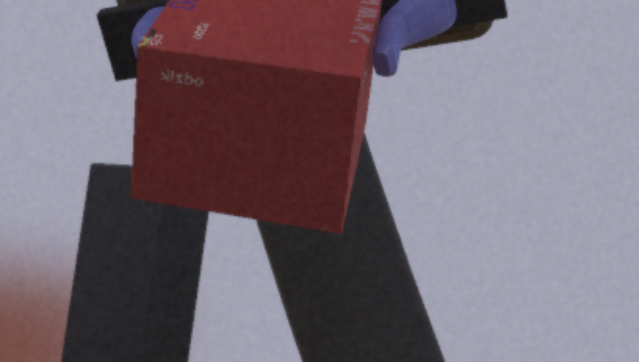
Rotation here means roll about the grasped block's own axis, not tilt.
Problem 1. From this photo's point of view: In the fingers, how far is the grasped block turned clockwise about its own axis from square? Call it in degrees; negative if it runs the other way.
18
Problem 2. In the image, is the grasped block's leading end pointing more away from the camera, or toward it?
Toward
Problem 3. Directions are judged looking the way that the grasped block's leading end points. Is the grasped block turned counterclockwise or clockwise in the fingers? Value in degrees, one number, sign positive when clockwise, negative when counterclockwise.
-18
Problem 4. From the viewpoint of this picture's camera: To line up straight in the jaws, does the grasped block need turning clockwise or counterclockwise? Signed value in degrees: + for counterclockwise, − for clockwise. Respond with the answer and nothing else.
18
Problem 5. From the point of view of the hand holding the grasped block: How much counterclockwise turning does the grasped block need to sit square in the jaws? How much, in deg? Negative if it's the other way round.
-18
